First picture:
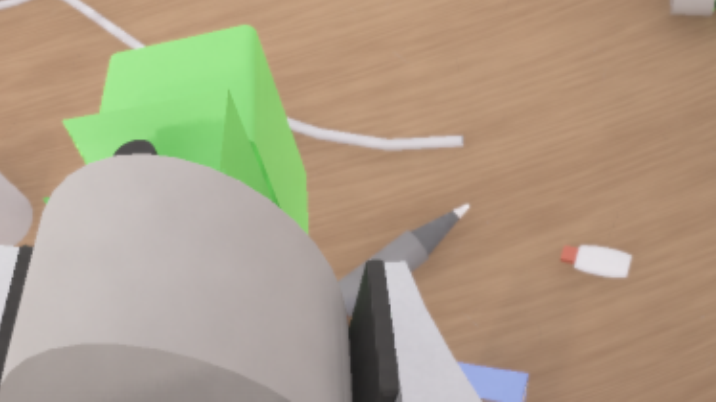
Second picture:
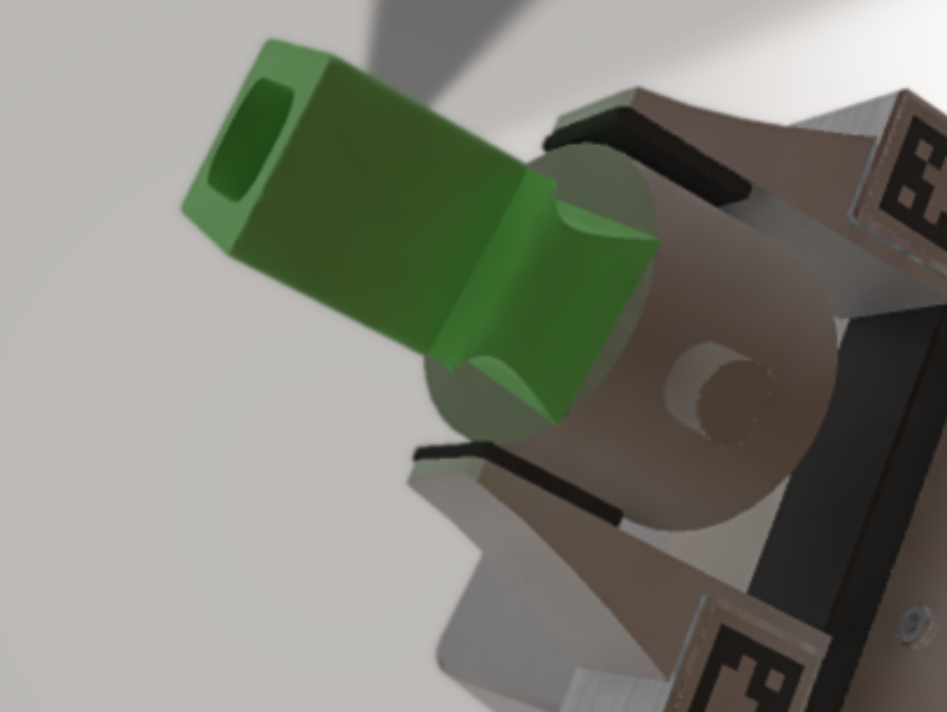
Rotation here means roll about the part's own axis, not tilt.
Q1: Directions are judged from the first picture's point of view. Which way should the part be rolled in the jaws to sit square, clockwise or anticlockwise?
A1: clockwise
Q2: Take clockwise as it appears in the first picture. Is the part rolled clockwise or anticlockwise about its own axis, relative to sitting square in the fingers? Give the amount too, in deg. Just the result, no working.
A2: 19 degrees anticlockwise
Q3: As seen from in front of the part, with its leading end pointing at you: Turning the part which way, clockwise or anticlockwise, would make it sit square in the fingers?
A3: anticlockwise
